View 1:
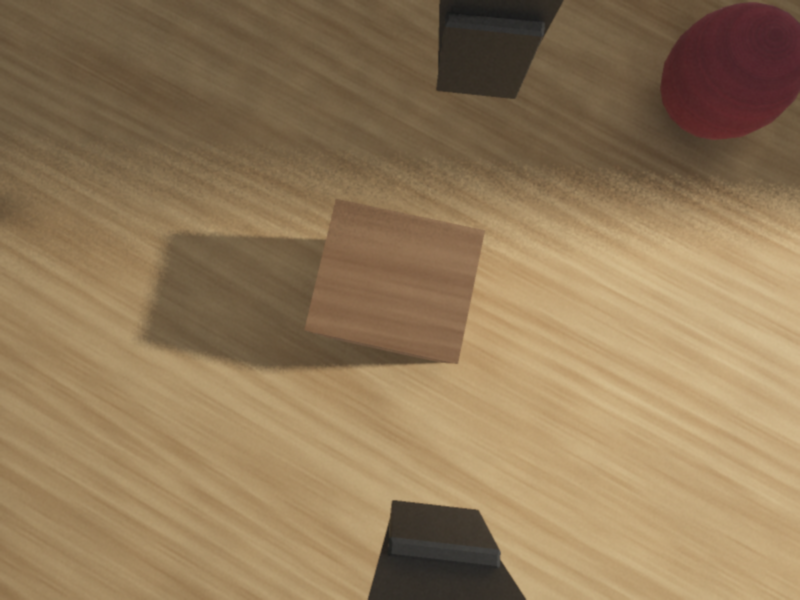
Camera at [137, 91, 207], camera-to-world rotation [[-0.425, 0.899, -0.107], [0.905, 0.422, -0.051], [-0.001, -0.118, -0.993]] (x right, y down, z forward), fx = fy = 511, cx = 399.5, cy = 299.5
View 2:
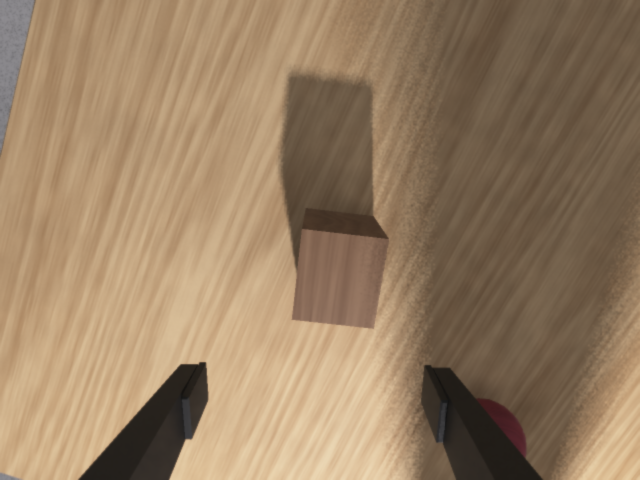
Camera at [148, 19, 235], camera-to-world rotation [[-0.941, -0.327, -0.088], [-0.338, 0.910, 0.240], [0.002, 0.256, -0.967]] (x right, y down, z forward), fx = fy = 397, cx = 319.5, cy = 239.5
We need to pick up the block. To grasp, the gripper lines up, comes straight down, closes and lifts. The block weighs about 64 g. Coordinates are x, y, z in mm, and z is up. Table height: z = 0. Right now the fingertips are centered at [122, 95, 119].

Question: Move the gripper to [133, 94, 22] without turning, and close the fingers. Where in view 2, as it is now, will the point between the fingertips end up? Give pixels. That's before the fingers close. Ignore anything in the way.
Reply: [298, 273]

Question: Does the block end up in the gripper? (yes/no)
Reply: no

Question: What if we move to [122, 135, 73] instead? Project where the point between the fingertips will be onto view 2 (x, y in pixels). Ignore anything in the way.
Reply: [287, 394]

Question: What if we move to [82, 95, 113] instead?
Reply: [419, 404]

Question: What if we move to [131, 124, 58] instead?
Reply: [280, 351]

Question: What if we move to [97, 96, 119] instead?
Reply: [382, 405]

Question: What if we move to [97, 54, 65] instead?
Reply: [398, 251]

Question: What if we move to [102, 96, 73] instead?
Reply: [357, 338]

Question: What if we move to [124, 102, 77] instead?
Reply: [305, 338]
